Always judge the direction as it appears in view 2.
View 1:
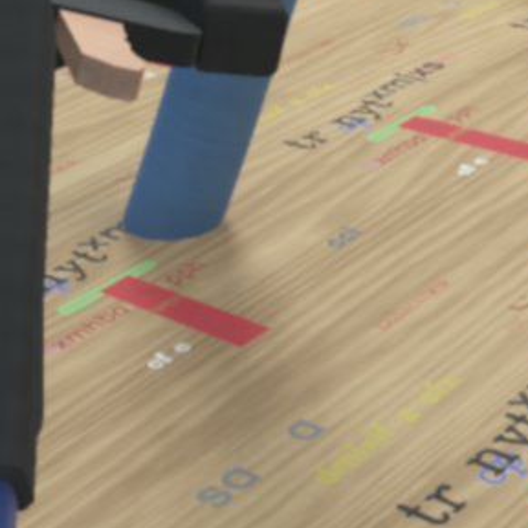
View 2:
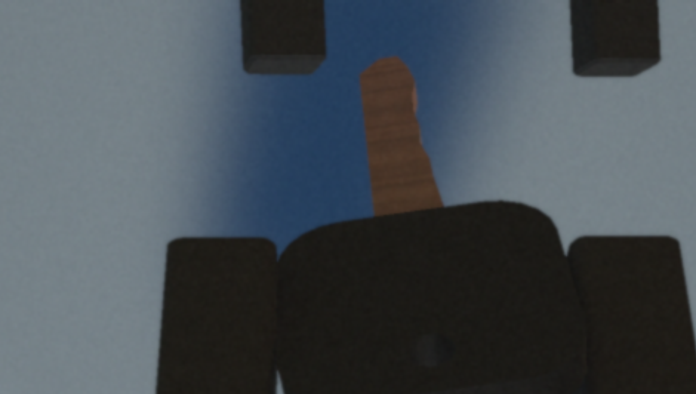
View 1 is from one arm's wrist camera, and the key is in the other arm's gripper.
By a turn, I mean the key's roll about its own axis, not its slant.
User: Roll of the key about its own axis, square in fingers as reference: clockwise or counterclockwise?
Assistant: Counterclockwise
